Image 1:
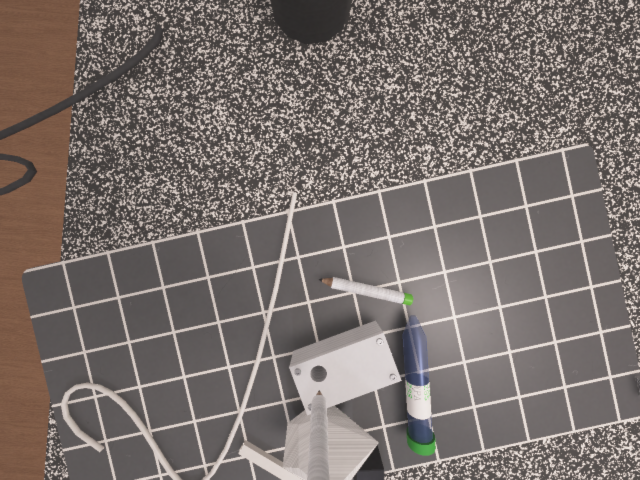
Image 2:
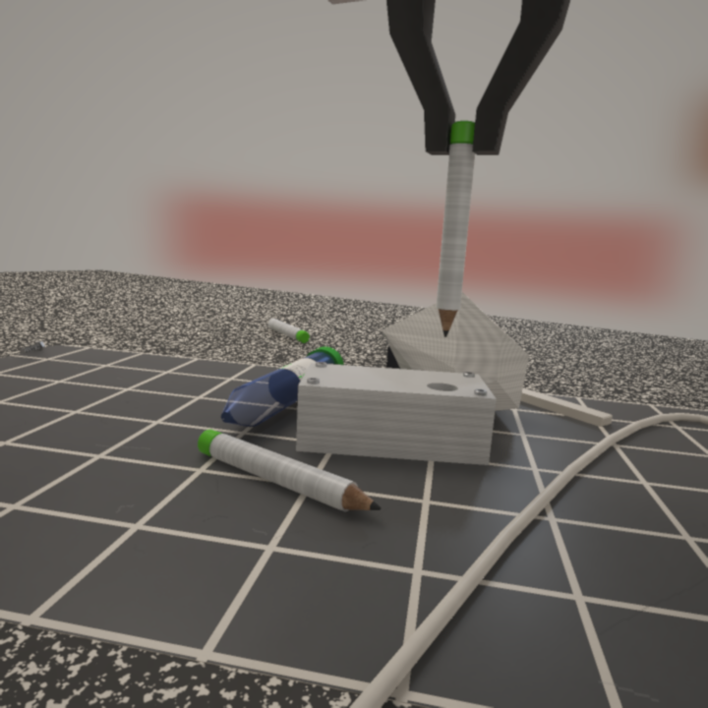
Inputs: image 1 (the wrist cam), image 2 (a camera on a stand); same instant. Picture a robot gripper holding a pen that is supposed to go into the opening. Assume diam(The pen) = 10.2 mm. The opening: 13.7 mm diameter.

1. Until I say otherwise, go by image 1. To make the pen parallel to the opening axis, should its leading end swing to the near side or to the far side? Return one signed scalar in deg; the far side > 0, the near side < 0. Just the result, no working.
0
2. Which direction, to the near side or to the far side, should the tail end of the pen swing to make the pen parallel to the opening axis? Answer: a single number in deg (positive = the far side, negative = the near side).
0
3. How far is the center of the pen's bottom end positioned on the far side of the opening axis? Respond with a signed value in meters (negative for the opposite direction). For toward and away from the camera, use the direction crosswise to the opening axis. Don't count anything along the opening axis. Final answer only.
-0.0001
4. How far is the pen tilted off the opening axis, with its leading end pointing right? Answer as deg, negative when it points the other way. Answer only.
0
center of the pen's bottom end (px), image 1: [319, 390]
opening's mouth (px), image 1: [318, 373]
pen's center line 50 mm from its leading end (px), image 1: [318, 450]
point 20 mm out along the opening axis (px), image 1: [318, 389]
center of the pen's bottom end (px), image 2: [445, 337]
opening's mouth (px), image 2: [442, 386]
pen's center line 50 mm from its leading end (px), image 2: [456, 217]
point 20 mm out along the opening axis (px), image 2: [446, 342]
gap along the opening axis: 0.0221 m
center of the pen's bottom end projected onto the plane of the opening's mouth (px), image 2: [440, 386]
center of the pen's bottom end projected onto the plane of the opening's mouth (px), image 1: [319, 373]
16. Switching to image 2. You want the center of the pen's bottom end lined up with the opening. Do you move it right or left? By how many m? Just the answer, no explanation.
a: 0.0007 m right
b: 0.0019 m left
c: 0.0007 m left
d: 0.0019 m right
a
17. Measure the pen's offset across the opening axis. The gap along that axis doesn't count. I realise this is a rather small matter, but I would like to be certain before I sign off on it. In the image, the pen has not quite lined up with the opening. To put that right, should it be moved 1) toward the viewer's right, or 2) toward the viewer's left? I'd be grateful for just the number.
1
